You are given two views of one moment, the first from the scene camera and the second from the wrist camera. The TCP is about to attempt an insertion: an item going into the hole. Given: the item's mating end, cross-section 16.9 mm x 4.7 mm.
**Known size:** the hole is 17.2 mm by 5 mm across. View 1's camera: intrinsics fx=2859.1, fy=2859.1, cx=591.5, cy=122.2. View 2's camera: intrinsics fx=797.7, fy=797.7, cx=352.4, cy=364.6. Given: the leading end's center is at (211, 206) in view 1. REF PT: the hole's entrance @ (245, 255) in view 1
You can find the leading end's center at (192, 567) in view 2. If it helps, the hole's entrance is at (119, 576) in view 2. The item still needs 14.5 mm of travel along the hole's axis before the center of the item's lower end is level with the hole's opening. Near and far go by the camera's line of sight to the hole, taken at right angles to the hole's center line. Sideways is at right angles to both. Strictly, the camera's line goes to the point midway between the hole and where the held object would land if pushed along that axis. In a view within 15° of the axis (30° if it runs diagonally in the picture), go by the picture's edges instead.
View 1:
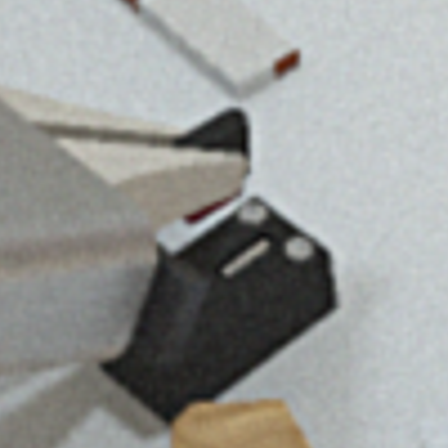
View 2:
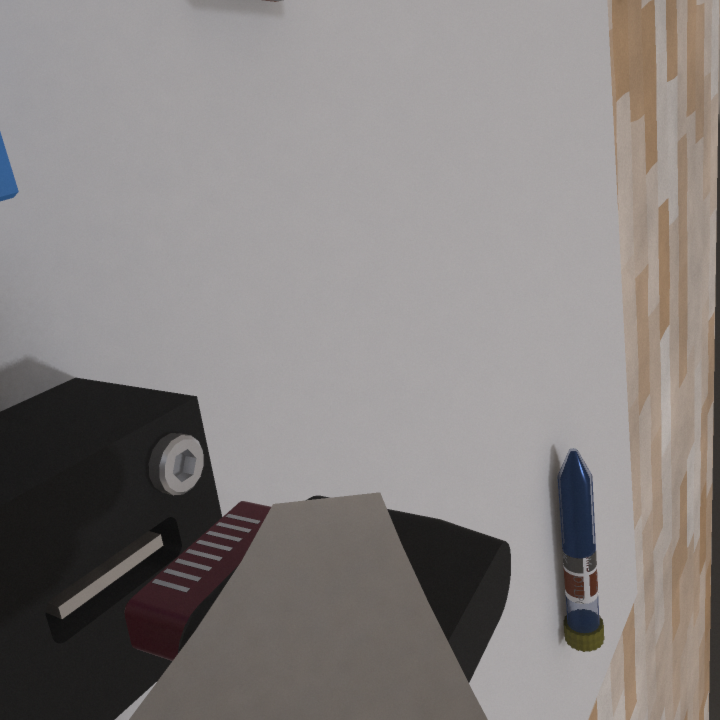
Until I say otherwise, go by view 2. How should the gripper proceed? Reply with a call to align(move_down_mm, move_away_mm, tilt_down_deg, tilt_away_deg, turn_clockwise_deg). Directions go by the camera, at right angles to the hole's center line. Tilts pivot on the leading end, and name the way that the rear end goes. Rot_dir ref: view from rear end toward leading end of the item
align(2.7, 6.5, 2, -6, 0)
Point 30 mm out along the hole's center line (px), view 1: (230, 169)
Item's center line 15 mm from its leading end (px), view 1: (211, 161)
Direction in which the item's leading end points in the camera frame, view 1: [-0.08, 0.73, 0.68]
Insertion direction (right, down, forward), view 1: [0.03, 0.70, 0.71]
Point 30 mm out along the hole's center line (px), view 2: (367, 663)
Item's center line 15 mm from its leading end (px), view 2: (345, 608)
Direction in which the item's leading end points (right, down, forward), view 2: [-0.89, -0.10, 0.45]
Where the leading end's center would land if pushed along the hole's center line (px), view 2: (83, 533)
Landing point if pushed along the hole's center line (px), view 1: (219, 247)
